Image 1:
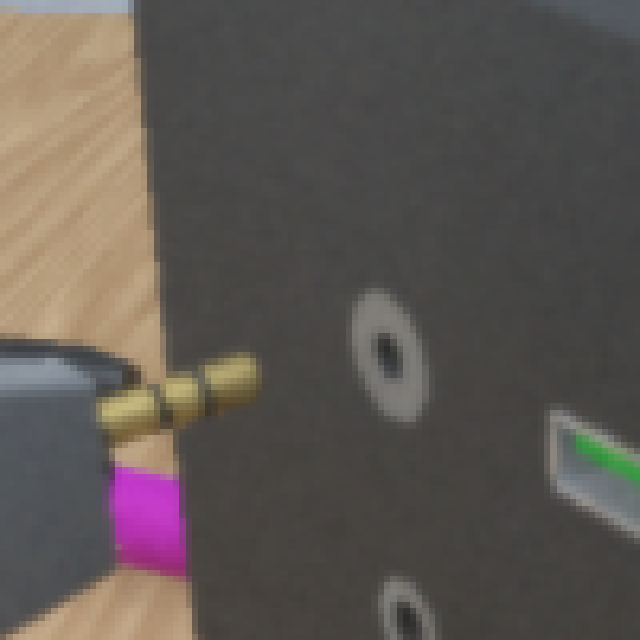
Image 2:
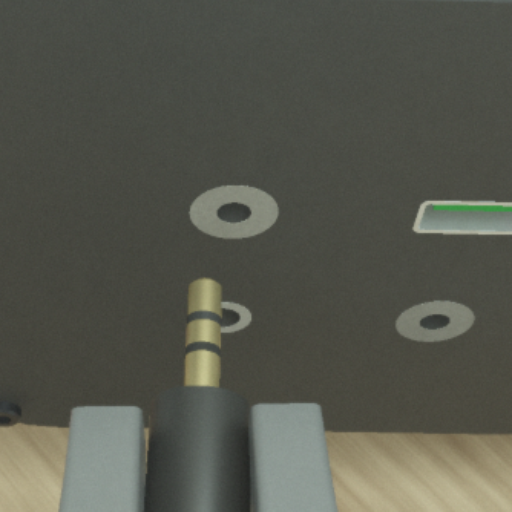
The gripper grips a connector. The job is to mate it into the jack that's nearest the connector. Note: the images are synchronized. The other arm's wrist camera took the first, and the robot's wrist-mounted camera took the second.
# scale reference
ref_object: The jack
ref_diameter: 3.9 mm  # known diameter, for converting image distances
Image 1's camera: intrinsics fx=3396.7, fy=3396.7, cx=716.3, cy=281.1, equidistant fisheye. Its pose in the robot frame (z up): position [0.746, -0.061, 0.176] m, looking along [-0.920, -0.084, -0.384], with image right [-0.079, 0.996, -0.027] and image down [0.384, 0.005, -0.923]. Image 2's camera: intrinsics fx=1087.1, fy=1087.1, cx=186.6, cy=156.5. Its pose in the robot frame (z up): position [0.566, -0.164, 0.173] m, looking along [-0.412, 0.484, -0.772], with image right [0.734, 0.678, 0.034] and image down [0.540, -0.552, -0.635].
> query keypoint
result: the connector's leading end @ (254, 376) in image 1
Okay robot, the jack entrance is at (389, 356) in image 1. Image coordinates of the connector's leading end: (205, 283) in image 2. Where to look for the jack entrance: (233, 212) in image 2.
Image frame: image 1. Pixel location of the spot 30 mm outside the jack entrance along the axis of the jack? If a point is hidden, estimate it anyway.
(26, 473)
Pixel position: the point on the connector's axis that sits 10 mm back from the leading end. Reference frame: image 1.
(132, 416)
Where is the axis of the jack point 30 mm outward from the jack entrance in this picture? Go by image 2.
(242, 471)
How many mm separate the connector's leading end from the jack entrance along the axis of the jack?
10 mm
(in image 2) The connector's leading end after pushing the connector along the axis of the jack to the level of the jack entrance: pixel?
(204, 211)
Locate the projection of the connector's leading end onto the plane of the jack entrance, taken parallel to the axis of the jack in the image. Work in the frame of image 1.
(365, 341)
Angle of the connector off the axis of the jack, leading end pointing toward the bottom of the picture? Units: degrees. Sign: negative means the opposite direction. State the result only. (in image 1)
0
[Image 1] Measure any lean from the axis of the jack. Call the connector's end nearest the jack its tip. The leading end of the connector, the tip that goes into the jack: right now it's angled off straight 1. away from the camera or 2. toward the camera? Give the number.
2
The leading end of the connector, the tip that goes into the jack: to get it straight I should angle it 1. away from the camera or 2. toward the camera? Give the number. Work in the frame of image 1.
1
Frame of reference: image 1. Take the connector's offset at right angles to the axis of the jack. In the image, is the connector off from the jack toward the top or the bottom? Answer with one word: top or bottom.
top
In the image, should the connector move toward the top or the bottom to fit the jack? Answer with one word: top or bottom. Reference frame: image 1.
bottom
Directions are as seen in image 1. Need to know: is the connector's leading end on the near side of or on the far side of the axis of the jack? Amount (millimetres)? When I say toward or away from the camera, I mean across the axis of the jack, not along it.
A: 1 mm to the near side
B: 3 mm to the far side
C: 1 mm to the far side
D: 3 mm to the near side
B
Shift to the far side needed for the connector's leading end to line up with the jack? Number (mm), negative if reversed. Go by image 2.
0
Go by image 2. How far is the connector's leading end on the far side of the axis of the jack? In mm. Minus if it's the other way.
0
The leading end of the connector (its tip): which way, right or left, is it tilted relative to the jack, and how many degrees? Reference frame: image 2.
Right, 2°
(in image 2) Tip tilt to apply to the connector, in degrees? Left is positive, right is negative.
+2°
